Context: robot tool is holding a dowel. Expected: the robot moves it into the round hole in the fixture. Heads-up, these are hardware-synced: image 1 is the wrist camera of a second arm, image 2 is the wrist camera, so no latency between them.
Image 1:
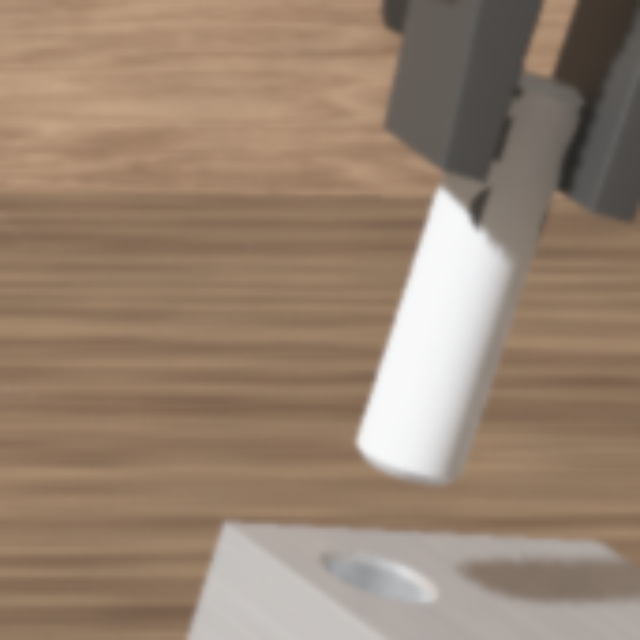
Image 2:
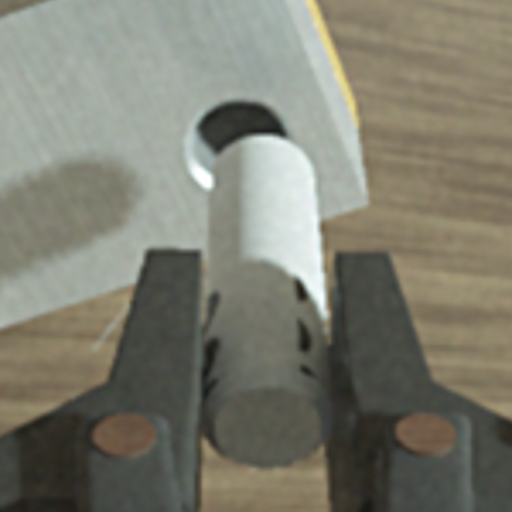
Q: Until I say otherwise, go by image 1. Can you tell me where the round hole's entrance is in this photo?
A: [379, 575]

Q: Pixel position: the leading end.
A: [406, 468]

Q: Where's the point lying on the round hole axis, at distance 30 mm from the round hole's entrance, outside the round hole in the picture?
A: [457, 338]

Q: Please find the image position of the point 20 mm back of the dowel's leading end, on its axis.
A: [459, 304]

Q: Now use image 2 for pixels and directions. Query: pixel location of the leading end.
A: [261, 176]

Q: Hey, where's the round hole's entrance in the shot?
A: [239, 147]

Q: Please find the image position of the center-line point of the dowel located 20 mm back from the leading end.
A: [263, 266]

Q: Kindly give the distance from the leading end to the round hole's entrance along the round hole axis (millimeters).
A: 15

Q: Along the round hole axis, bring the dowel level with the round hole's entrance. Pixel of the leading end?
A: [260, 121]

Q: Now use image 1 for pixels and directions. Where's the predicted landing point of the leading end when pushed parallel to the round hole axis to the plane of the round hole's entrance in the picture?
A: [368, 584]

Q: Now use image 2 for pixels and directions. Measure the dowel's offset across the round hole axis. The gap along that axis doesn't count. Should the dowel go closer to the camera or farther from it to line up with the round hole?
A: Farther

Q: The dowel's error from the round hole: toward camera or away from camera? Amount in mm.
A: Toward camera, 4 mm.

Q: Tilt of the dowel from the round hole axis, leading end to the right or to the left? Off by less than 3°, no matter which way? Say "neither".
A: neither

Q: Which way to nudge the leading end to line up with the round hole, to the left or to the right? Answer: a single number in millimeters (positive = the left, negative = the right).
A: 3

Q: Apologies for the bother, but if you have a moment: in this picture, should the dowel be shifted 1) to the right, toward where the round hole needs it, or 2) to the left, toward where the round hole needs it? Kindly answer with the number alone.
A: 2
